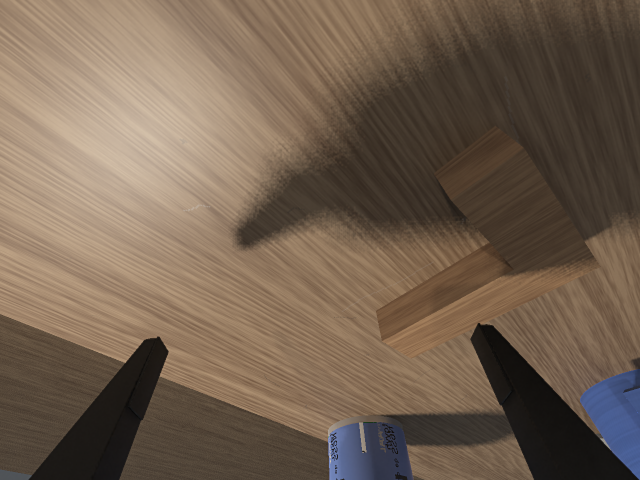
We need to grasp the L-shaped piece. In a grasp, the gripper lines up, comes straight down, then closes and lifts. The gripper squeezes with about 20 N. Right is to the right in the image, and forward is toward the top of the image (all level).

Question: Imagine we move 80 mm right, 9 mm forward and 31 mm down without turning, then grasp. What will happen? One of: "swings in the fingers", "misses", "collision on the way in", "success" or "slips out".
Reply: success

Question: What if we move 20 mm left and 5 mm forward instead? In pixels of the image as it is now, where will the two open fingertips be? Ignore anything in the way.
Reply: [101, 337] and [420, 324]
